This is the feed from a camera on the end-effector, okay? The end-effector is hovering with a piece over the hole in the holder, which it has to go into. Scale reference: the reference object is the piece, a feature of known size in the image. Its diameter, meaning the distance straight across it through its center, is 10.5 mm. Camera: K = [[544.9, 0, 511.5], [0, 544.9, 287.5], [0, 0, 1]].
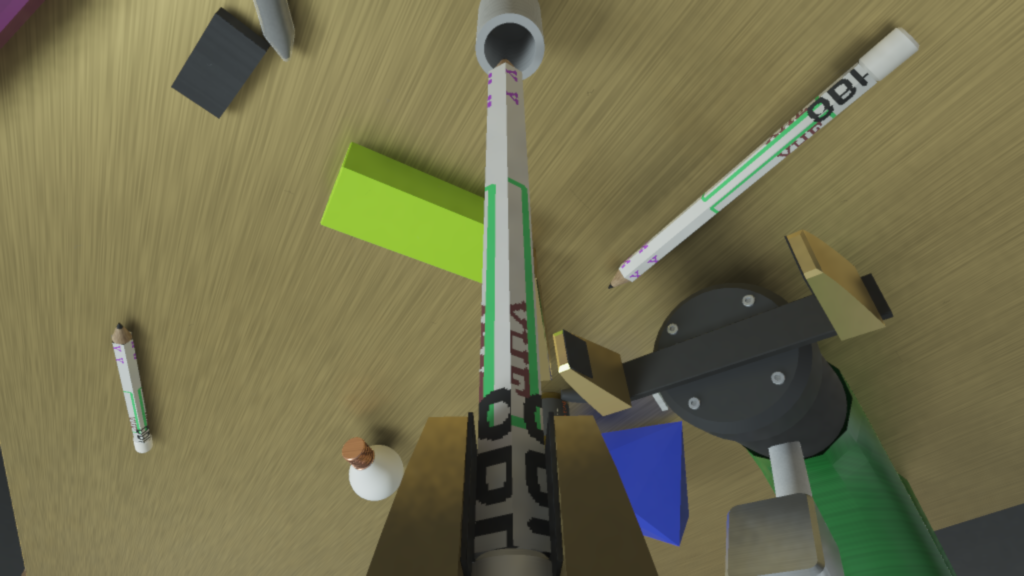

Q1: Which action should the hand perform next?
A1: It's lined up and straight, so push it straight in.
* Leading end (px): x=504, y=59
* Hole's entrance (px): x=510, y=49
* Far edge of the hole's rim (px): x=510, y=74
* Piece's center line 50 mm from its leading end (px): x=506, y=158
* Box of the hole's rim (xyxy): [484, 22, 536, 74]
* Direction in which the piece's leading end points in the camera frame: [-0.02, -0.74, 0.68]
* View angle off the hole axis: 23.6 degrees
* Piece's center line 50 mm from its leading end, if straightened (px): x=505, y=158
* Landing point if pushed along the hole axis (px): x=504, y=47
